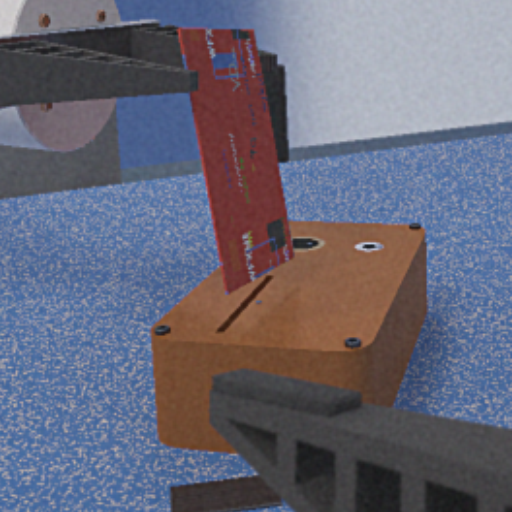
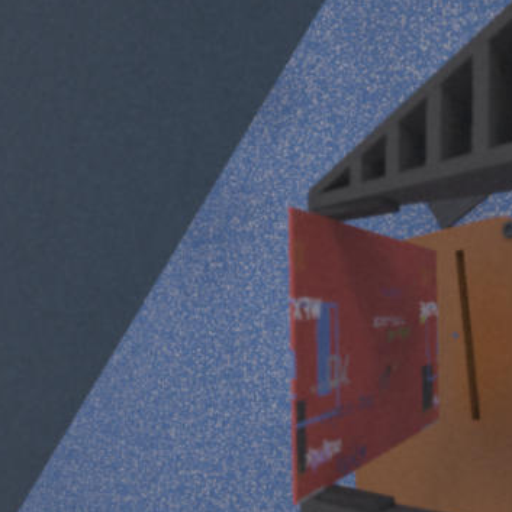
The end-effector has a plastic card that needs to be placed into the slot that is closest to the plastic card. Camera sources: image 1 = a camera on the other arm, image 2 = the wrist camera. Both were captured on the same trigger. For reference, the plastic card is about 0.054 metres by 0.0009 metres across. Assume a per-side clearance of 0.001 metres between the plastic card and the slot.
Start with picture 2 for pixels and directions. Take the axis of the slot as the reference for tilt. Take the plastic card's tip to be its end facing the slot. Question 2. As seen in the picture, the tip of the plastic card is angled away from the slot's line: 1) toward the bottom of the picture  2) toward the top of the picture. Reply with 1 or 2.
2
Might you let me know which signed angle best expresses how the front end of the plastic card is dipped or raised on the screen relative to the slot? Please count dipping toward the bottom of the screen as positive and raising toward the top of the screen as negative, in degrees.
-4°
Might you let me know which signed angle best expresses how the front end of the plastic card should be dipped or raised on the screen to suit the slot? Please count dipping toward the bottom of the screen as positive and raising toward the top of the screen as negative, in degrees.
+4°
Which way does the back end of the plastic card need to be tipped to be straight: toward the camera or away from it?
The back end needs to be tipped away from the camera.
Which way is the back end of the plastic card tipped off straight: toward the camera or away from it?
The back end is tipped toward the camera.
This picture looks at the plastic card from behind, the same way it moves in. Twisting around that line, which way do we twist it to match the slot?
Counterclockwise.
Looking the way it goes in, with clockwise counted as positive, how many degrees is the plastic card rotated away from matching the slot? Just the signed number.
+7
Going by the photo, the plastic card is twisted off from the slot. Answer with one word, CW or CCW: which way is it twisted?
CW
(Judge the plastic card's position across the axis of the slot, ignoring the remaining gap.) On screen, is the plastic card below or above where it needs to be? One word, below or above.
below
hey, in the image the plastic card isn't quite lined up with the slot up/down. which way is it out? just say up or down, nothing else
down
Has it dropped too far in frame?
Yes
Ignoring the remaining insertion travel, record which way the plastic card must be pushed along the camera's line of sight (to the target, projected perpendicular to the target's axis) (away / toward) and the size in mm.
Toward, 6 mm
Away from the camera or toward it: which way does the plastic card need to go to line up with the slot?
toward
